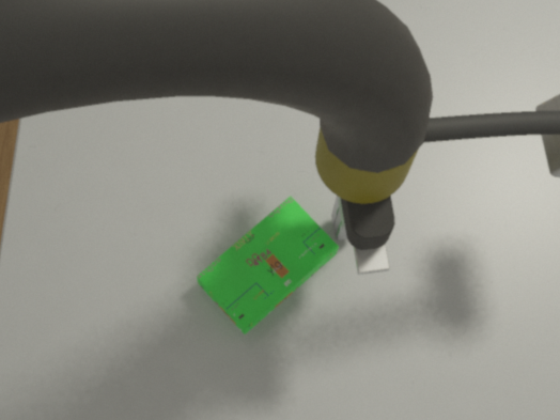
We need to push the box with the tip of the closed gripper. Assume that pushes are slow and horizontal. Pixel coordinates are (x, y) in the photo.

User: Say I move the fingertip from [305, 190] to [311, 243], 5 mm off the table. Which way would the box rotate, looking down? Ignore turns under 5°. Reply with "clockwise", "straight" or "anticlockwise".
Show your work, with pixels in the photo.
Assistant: In the photo, it goes mostly down.
The center of mass is at [267, 265].
The push's line passes right of the center of mass.
Pushing down, right of the center of mass, turns it clockwise.
Answer: clockwise
